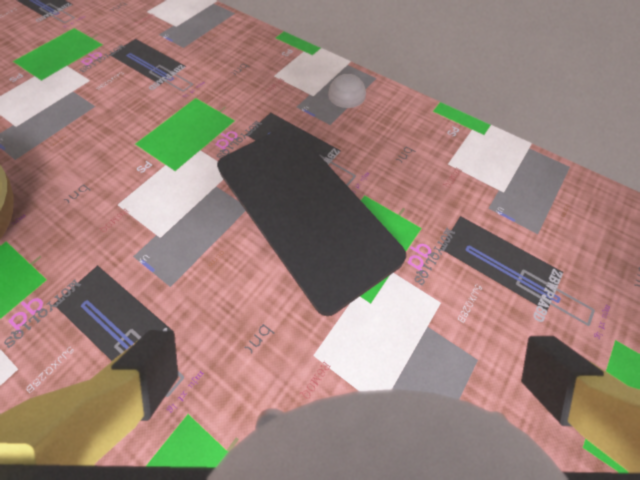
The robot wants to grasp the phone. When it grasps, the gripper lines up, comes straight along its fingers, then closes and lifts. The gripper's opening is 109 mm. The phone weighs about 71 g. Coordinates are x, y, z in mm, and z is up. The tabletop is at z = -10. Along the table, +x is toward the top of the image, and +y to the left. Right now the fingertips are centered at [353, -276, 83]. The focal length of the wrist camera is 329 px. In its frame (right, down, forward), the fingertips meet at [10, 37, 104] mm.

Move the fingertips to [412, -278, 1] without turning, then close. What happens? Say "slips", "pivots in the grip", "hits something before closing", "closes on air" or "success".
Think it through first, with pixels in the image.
Open fingertips: [249, 274] and [425, 276]
Their height above the table: 11 mm
Way in: clear.
The fingers overlap it by 3 mm from their tips.
They meet a corner or a slope.
That's too steep for friction to hold.
Answer: slips

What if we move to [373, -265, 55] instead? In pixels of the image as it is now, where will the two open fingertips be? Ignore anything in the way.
[187, 315] and [447, 318]

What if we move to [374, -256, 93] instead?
[116, 279] and [456, 284]

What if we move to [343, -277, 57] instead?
[200, 393] and [492, 397]

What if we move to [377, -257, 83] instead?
[136, 281] and [448, 285]
